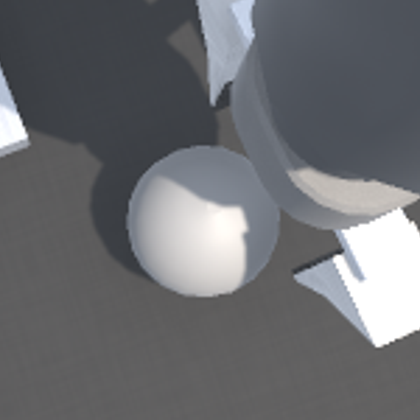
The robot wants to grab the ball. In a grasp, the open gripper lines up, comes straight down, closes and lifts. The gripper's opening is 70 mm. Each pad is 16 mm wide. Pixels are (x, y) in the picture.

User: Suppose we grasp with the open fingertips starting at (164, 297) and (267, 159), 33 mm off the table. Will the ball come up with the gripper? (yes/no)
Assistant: yes
